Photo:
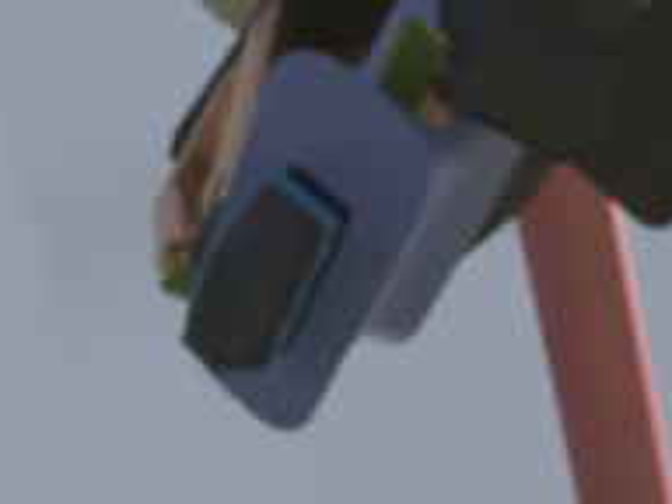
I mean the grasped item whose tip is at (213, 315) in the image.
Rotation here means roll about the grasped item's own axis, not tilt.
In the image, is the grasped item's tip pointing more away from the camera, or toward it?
Toward

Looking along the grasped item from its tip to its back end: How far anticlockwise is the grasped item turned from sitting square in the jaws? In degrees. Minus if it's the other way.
14
